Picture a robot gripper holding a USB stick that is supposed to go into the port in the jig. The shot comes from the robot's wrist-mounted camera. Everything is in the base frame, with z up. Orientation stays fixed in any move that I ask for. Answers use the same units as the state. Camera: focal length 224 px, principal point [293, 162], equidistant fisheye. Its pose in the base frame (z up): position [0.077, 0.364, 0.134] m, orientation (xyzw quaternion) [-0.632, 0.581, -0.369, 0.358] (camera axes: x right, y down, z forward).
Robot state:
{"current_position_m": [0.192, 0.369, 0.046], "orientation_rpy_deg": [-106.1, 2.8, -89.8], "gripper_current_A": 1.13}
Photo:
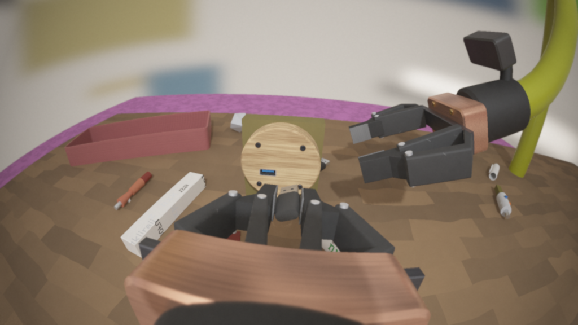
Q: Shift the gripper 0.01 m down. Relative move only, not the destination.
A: [0.000, 0.000, -0.010]

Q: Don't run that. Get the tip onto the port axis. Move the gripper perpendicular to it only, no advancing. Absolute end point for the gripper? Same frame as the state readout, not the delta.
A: [0.192, 0.389, 0.043]
